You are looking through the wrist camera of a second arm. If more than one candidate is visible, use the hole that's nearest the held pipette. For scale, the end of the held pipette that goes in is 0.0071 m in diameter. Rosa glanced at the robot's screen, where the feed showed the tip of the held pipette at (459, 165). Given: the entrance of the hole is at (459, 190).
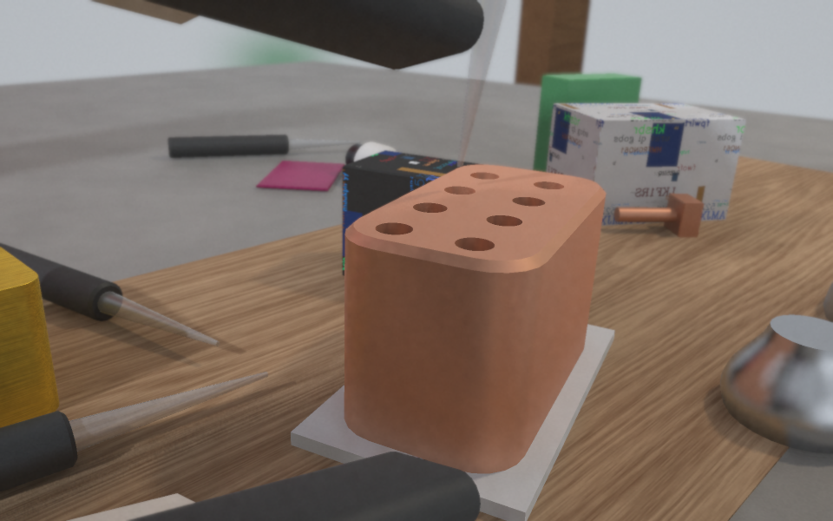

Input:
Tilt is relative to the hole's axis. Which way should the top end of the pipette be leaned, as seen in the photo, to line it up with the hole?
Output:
Left
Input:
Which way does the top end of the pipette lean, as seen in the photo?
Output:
Right
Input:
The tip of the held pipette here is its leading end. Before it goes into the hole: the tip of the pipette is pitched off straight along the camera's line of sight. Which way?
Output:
Away from the lens
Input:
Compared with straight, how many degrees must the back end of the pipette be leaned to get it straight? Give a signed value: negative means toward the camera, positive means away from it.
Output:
+19°
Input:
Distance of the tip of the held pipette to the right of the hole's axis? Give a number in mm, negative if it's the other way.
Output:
0
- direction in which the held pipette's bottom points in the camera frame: [-0.12, 0.75, 0.65]
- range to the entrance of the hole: 18.5 cm
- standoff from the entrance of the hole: 7 mm
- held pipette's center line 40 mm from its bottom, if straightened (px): (470, 2)
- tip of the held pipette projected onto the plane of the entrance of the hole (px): (458, 190)
